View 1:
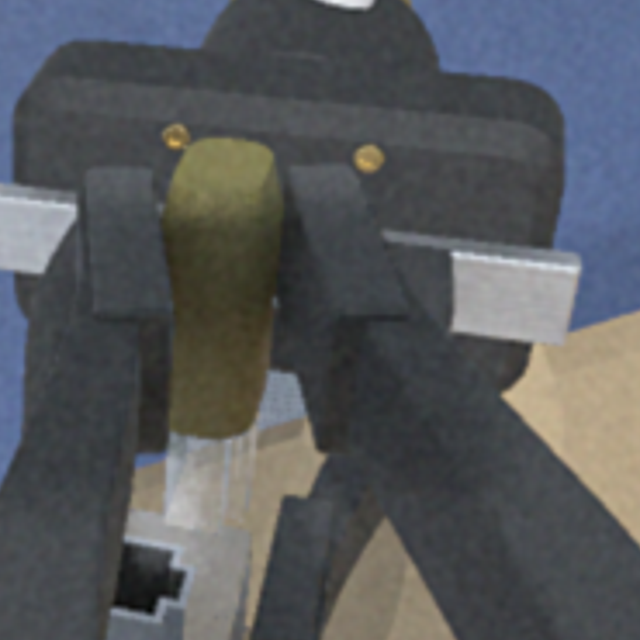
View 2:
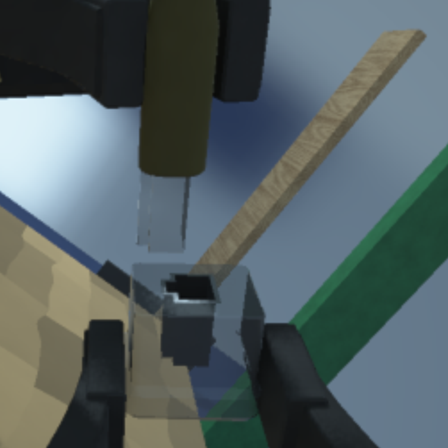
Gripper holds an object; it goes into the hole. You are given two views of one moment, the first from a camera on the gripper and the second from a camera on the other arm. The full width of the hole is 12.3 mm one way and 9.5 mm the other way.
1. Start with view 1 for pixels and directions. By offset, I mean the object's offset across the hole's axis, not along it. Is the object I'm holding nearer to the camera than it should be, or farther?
It's farther than it should be.
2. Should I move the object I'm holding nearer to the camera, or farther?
I should move it nearer.
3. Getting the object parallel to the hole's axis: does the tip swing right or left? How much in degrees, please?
0 deg
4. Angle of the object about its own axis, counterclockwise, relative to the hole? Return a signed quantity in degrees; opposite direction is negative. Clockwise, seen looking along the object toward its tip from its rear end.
-2
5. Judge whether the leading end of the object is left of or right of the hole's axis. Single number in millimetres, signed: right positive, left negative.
7
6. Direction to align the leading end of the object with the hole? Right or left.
left
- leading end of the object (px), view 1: (202, 499)
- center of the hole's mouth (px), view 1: (136, 577)
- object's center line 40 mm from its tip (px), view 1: (221, 206)
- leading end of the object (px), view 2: (165, 242)
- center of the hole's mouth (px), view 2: (194, 287)
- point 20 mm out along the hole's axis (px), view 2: (203, 191)
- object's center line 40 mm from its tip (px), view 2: (181, 15)
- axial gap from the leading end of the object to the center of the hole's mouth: 11 mm
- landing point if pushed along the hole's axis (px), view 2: (161, 294)
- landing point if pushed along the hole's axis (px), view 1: (197, 569)
